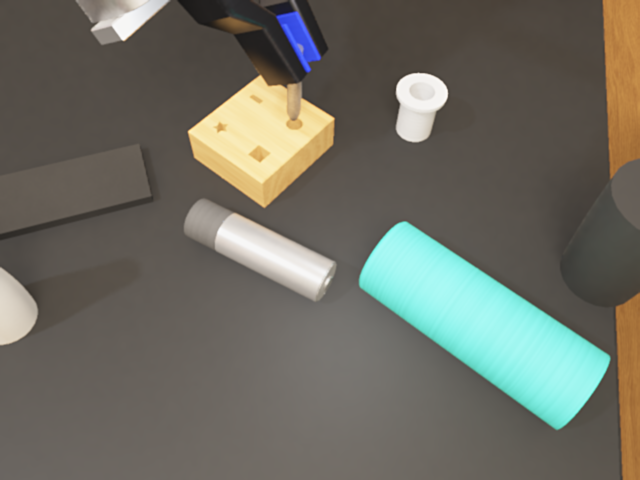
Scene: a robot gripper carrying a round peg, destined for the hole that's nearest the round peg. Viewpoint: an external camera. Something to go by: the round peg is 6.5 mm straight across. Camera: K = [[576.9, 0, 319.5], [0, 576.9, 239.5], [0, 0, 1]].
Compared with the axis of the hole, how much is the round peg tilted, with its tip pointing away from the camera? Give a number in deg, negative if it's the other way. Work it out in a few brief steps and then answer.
If it were straight, the round peg would be seen about 44° from end-on
It's seen about 44° from end-on
Its upper end leans 44 - 44 = 0°
So: 0
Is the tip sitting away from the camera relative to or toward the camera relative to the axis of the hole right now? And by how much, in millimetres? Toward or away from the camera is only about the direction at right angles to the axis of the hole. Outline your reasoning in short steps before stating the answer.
Tip at (293, 117), hole at (294, 123)
Gap along the axis ≈ 0.2 mm
Pushed straight in, it lands at (293, 118)
Its miss has a component of 5.3 px away from the camera
Scale that way ≈ 1.59 px/mm
Offset = 5.3 / 1.59 = 3.3 mm
So: away, 3.3 mm
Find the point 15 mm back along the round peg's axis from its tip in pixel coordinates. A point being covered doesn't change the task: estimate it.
(294, 94)
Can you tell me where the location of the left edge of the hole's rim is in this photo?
(286, 123)
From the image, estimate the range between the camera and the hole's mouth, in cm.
27.5 cm
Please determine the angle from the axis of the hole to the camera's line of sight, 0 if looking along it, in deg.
43°
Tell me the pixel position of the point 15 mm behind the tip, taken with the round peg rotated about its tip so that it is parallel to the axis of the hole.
(292, 94)
